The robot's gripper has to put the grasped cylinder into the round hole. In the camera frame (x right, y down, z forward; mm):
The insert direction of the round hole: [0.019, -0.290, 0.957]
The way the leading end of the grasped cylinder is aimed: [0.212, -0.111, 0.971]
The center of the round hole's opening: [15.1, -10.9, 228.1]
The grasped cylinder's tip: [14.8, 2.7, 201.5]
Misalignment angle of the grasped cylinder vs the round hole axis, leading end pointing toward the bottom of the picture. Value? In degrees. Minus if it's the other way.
10.1
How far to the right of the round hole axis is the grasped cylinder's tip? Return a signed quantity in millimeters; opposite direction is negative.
0
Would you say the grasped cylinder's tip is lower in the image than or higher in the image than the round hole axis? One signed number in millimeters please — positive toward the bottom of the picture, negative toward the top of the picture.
5
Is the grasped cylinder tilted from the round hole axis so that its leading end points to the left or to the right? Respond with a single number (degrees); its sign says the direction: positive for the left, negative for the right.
-11.1
